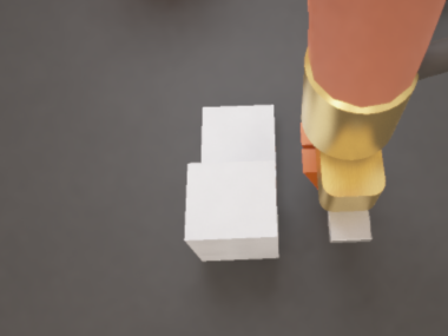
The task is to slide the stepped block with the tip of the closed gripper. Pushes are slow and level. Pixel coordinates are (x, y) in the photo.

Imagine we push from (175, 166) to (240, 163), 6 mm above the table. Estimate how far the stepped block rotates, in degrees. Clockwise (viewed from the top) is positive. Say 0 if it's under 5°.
34
